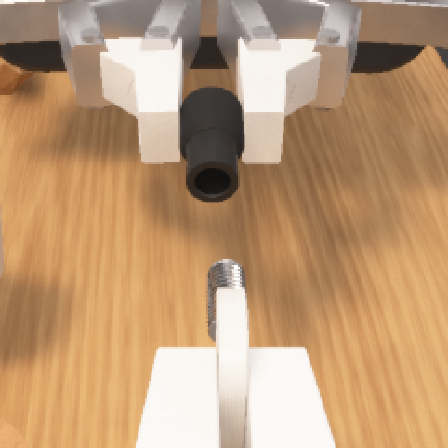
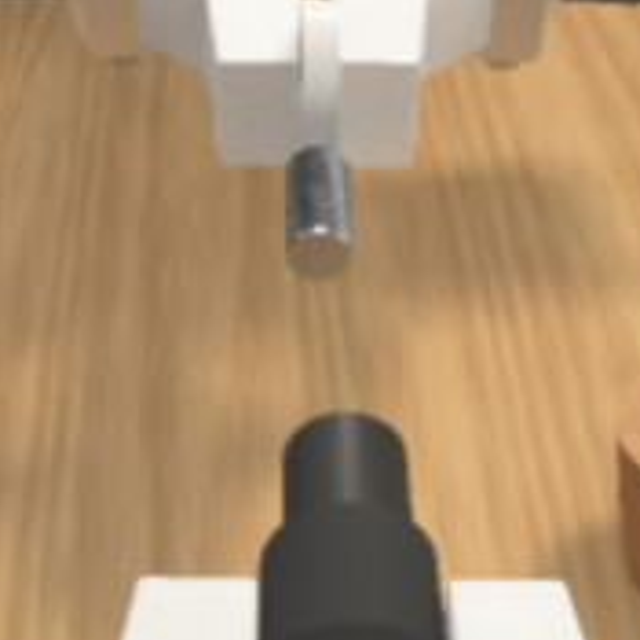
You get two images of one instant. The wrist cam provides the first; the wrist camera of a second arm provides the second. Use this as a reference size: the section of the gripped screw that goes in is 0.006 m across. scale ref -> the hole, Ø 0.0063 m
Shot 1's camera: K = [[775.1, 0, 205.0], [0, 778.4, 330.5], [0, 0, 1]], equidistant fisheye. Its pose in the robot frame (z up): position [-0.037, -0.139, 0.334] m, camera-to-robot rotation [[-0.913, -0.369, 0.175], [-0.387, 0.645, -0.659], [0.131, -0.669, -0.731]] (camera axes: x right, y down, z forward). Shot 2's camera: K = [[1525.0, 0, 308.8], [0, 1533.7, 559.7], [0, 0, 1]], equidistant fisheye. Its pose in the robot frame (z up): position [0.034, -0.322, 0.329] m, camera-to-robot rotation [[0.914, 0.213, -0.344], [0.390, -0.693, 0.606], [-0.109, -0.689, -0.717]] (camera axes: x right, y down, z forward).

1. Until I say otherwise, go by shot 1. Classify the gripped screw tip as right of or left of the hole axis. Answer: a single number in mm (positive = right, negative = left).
2
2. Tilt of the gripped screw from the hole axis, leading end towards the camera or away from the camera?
Away
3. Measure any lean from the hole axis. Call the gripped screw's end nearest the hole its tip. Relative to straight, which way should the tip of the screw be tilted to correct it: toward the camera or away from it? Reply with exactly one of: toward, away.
toward
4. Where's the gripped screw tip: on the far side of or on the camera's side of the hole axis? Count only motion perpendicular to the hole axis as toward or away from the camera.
Camera's side
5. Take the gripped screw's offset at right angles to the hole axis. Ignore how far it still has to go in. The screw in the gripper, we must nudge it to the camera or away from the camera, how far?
Away from the camera, 2 mm.
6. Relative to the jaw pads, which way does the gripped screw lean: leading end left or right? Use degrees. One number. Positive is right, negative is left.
0.0
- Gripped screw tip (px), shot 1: [226, 273]
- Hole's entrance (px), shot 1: [212, 182]
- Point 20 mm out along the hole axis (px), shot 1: [213, 260]
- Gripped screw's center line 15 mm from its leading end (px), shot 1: [229, 341]
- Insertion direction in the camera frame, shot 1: [0.00, -0.76, 0.65]
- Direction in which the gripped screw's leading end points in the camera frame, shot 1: [-0.01, -0.69, 0.73]
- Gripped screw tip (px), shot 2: [318, 256]
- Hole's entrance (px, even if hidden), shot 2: [345, 461]
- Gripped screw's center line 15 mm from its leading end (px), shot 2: [317, 157]
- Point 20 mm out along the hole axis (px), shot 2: [339, 308]
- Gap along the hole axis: 25 mm
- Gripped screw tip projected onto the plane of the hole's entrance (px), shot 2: [321, 439]
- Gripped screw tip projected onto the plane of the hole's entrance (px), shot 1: [222, 173]
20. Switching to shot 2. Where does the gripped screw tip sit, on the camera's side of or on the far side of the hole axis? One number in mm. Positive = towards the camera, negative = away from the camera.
2
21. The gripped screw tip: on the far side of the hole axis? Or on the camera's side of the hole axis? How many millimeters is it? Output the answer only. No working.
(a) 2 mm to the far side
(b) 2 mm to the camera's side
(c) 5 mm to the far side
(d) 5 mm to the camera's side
b
